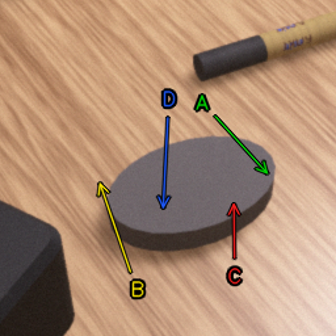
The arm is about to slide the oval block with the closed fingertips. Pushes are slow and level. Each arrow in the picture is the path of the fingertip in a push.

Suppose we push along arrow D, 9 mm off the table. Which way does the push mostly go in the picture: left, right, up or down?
down

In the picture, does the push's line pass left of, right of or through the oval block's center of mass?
Left of it

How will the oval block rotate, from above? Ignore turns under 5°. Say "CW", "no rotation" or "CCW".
CCW
